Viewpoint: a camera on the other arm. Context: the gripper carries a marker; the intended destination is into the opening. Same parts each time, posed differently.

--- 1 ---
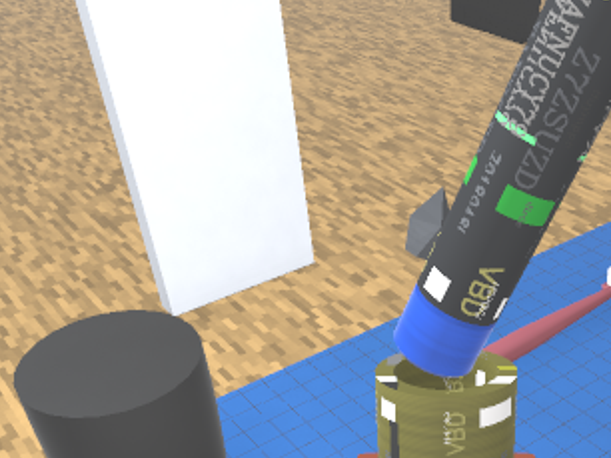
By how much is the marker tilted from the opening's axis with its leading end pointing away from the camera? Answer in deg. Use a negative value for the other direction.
11
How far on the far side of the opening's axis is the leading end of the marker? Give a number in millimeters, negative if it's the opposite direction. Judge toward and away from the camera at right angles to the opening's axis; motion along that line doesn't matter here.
-8.8
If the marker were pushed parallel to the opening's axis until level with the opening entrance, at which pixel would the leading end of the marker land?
(431, 386)
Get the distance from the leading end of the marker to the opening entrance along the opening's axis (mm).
6.6 mm

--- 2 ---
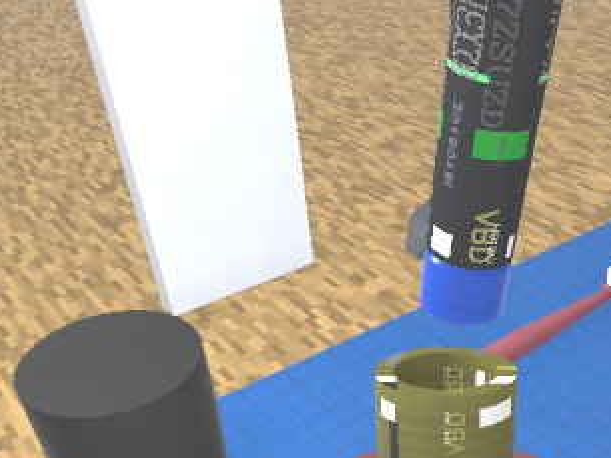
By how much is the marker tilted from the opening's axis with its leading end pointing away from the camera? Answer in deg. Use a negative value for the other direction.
16
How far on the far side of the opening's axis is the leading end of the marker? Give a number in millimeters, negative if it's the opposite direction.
-1.6
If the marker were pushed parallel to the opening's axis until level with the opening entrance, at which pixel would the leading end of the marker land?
(460, 372)
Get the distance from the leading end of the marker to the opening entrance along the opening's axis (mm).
14.1 mm

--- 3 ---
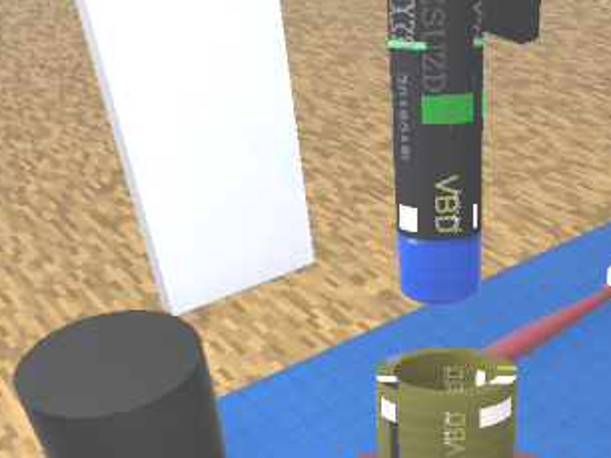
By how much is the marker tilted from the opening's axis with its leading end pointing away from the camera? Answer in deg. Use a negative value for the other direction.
5
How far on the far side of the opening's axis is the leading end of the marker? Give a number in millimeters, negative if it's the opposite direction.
3.2
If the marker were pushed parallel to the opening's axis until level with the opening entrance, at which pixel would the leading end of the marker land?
(440, 364)
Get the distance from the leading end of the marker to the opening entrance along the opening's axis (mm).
15.6 mm

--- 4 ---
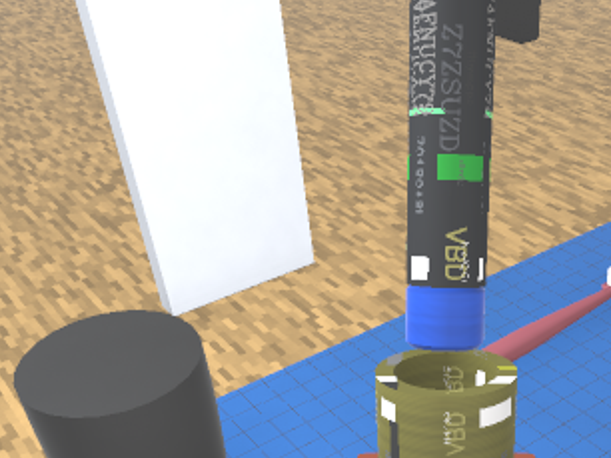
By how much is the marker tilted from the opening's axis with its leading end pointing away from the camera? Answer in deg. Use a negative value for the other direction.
-10
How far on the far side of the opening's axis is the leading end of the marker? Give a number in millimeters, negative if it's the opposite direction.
5.7
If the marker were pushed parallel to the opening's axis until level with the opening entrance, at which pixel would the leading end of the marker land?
(444, 360)
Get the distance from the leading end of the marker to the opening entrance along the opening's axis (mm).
3.3 mm

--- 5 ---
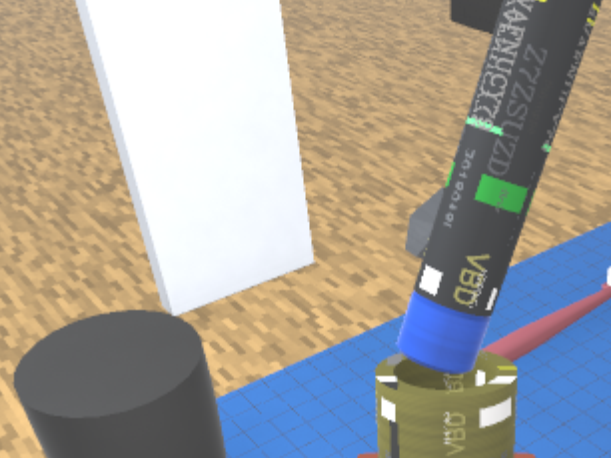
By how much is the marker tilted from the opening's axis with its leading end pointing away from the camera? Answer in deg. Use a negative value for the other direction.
-4
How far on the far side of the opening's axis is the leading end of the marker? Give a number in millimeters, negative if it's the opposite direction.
-0.3
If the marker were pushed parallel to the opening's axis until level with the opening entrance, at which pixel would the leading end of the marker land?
(433, 370)
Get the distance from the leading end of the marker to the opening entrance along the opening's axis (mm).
2.4 mm

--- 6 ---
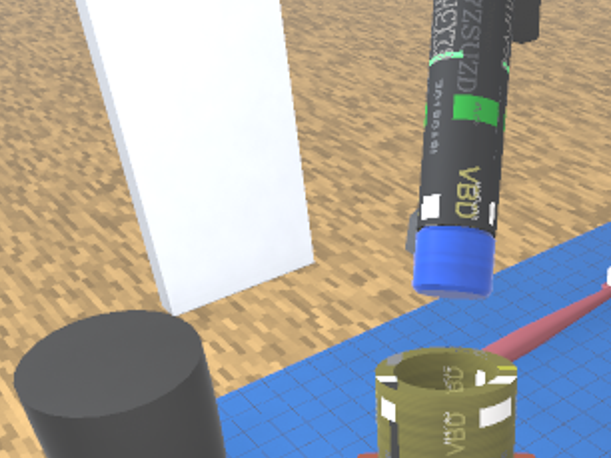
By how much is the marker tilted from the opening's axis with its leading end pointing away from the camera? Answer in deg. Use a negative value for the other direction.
-22
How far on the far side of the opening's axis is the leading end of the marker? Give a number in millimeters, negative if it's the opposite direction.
7.4
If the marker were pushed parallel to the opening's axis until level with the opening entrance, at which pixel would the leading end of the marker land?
(451, 357)
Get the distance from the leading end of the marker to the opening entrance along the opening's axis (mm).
13.6 mm

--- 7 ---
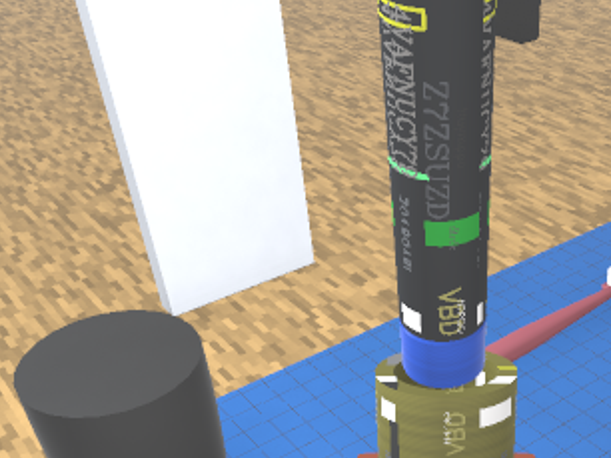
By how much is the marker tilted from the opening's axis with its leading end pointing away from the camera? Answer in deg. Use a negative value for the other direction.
22
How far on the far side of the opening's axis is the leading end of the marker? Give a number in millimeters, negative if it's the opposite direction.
-3.9
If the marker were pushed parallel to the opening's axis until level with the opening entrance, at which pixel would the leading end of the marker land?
(443, 376)
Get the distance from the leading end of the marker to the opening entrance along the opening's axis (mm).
2.8 mm

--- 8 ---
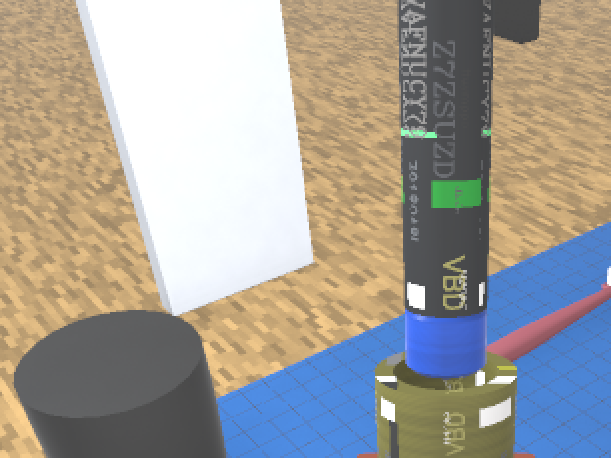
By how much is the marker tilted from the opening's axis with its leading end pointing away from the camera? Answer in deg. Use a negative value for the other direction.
0
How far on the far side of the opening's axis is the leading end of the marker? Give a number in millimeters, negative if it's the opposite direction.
0.0
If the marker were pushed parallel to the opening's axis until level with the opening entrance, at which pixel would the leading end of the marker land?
(446, 370)
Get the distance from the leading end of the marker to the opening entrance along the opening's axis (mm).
0.9 mm
